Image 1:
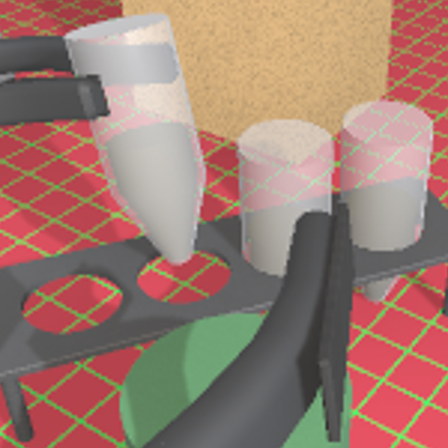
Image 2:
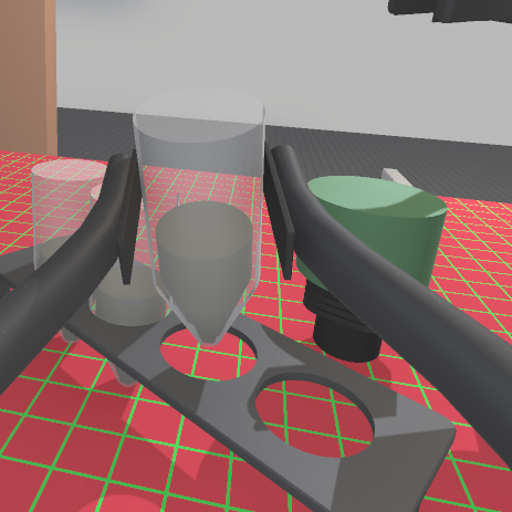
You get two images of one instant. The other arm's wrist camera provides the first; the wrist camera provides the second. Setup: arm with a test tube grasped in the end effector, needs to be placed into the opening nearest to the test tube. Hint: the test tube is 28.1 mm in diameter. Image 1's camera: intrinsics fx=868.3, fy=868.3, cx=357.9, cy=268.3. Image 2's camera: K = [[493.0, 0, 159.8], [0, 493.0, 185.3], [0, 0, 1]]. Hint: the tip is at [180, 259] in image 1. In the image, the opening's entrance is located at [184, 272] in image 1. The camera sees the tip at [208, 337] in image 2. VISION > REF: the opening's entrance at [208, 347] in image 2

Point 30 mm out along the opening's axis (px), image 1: [175, 191]
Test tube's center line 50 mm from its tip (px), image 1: [137, 101]
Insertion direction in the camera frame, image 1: [-0.05, 0.77, 0.63]
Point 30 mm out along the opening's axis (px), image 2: [217, 255]
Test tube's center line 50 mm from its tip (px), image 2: [202, 193]
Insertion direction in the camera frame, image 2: [-0.05, 0.95, 0.30]
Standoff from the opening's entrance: 4.4 mm
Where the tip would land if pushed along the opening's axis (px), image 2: [207, 350]
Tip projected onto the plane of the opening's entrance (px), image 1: [181, 270]
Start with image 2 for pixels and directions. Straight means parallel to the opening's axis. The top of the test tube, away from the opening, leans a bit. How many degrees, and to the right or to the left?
5° to the left
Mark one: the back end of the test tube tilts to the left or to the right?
left
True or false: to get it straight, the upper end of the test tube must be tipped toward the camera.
False
